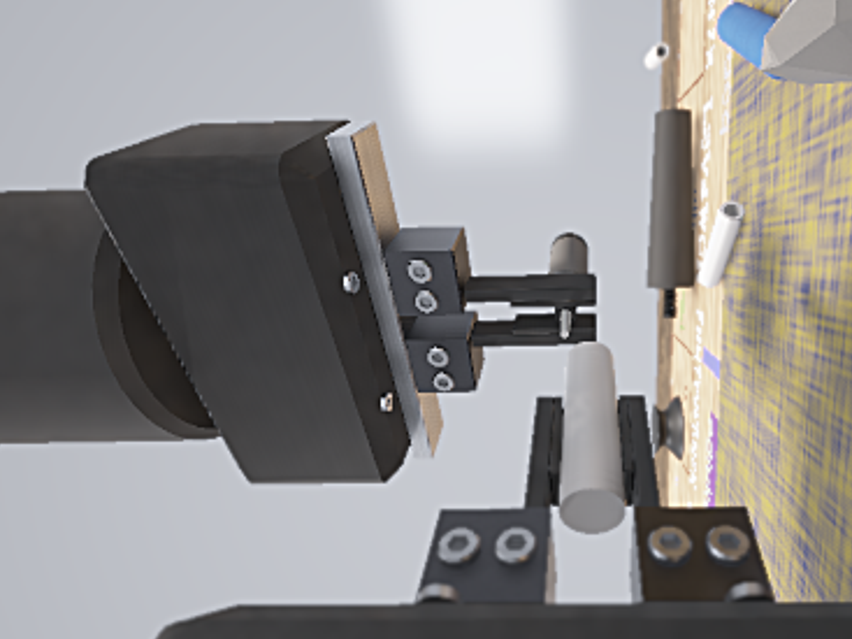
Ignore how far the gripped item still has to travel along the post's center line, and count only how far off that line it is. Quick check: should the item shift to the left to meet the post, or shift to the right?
It should shift to the left.

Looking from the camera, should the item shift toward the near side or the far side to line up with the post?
Near side

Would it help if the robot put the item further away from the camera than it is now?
No

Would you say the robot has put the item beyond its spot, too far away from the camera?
Yes
